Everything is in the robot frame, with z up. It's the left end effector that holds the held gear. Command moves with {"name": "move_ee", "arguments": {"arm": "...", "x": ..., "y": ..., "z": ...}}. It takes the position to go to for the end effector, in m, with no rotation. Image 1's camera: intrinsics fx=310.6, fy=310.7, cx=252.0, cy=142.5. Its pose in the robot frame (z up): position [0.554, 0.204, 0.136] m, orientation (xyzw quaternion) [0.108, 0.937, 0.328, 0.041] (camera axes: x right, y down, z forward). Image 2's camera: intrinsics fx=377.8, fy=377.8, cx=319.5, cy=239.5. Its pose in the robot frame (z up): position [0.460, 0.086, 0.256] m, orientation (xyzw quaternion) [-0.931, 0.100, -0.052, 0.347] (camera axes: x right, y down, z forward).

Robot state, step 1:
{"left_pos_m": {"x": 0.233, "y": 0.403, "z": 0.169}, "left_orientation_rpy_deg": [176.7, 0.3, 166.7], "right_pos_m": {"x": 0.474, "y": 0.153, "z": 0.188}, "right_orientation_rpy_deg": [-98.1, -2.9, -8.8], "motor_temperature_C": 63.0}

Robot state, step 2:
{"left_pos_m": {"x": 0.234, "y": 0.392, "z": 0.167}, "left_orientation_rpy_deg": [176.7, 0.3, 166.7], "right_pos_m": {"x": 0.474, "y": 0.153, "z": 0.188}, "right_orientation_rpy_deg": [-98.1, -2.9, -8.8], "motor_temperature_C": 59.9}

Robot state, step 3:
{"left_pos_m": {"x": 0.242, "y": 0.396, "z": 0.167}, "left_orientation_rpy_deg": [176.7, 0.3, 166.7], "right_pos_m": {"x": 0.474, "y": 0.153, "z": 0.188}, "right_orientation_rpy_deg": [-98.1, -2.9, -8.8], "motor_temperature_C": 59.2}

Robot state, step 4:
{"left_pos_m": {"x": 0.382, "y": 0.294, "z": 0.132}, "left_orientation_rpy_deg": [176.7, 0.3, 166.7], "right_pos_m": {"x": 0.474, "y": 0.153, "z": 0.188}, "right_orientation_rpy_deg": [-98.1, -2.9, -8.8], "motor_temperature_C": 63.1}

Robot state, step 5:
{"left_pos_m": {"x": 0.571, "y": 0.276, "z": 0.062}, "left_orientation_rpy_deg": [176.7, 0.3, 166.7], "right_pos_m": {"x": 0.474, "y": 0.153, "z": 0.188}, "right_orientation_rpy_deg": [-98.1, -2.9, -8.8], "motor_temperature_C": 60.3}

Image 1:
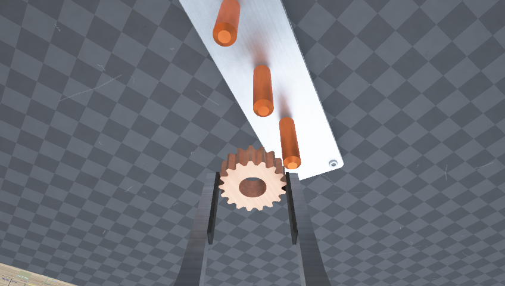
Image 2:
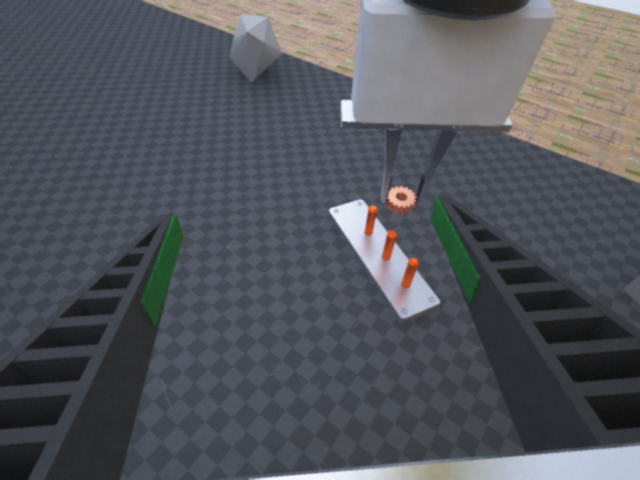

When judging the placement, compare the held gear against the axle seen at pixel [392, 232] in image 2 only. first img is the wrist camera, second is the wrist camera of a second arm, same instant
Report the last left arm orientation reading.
[176.7, 0.3, 166.7]

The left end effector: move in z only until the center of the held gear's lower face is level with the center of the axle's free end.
{"name": "move_ee", "arguments": {"arm": "left", "x": 0.571, "y": 0.276, "z": 0.044}}

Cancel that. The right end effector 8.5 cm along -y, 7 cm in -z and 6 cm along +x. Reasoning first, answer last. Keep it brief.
Now at {"x": 0.474, "y": 0.153, "z": 0.188}
Move by {"x": 0.060, "y": -0.085, "z": -0.070}
x: 0.474 + 0.060 = 0.534
y: 0.153 - 0.085 = 0.068
z: 0.188 - 0.070 = 0.118
So: {"name": "move_ee", "arguments": {"arm": "right", "x": 0.534, "y": 0.068, "z": 0.118}}
